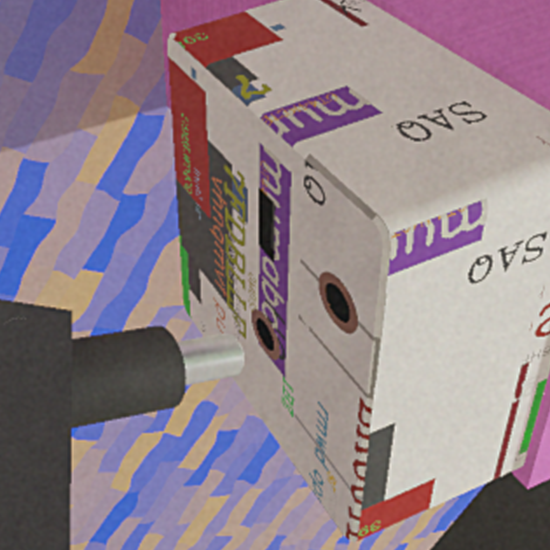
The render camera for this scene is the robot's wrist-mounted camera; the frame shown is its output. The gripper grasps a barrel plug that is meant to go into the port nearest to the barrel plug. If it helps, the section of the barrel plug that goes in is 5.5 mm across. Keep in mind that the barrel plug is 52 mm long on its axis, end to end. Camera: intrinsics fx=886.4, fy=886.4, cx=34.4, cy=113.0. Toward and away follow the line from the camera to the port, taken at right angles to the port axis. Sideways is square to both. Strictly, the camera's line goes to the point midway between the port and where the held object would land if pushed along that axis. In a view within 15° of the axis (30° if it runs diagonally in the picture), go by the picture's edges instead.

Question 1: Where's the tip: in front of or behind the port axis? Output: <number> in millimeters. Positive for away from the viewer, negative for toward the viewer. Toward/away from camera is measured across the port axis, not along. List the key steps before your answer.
Tip at [235, 353], port at [337, 302]
Gap along the axis ≈ 17.3 mm
Pushed straight in, it lands at [348, 309]
Its miss has a component of 6.8 px toward the viewer
Scale that way ≈ 3.24 px/mm
Offset = 6.8 / 3.24 = 2.1 mm
=> -2.1

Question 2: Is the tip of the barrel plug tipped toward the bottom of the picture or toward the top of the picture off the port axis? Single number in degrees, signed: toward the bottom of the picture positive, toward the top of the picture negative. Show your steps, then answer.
Tip at [235, 353]
20 mm back along its center line: [101, 377]
If it were straight, that would be at [96, 408]
The difference has a component of 26.4 px toward the top of the picture
At about 8.38 px/mm, that's 26.4 / 8.38 = 3.2 mm
Its back end leans asin(3.2 / 20) = 9° that way, so its tip points toward the bottom of the picture
=> 9

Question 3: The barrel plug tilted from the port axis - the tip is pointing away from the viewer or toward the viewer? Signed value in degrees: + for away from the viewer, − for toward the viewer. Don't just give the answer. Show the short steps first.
If it were straight, the barrel plug would be seen about 71° from end-on
It's seen about 56° from end-on
Its back end leans 71 - 56 = 15° toward the viewer, so its tip points away from the viewer
=> 15
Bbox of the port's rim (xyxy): [325, 282, 350, 322]
